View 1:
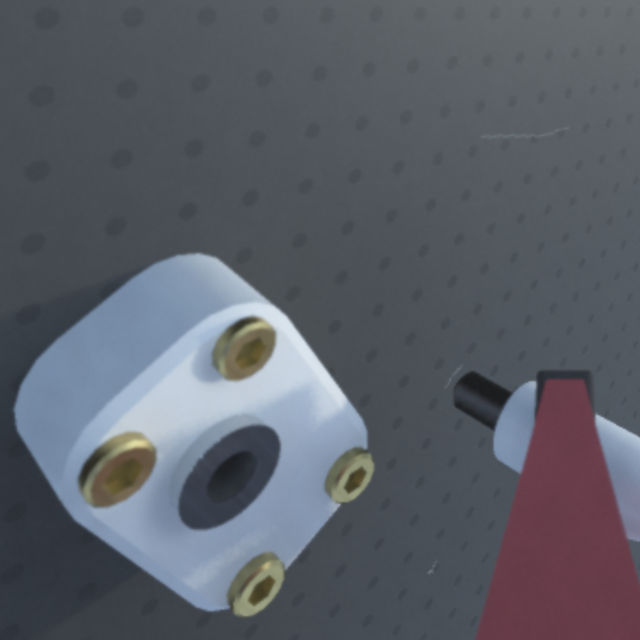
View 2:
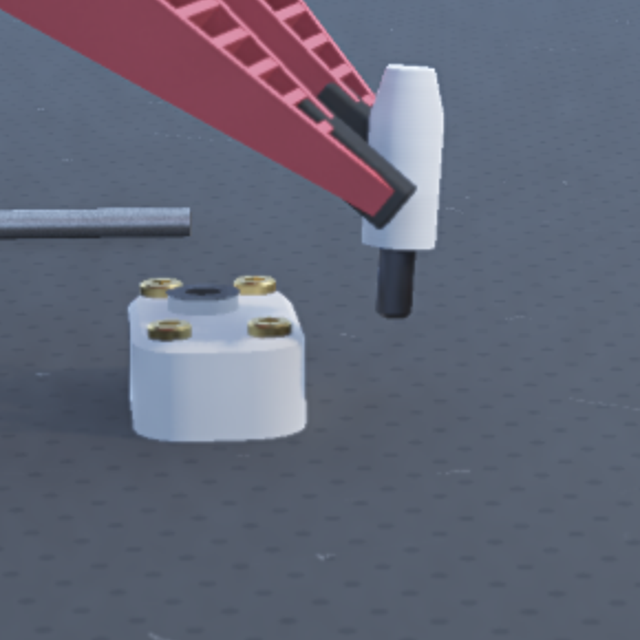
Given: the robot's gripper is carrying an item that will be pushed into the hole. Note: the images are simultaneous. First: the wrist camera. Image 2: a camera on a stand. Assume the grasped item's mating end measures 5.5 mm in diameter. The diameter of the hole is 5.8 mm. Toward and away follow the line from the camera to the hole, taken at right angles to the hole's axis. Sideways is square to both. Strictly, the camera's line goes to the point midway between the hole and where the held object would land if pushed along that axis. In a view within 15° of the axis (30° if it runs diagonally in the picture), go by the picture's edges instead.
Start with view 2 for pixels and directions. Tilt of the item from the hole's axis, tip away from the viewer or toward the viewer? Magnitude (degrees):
3° toward
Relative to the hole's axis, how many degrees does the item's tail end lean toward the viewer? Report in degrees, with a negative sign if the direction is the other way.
-3
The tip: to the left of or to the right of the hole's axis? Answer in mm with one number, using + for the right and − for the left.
29
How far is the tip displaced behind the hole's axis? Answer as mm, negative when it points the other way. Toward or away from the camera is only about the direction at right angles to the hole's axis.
-22
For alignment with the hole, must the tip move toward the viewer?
No
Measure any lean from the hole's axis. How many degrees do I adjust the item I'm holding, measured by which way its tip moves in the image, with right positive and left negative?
5°
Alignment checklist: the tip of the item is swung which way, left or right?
left
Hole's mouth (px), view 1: (232, 476)
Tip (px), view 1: (462, 387)
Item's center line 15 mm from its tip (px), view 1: (541, 434)
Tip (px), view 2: (392, 316)
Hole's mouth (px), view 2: (202, 291)
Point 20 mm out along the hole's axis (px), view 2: (200, 165)
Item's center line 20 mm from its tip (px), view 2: (402, 184)
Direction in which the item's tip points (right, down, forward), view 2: [-0.07, 0.99, 0.08]
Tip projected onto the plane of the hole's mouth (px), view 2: (392, 319)
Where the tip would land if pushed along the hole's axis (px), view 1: (460, 386)
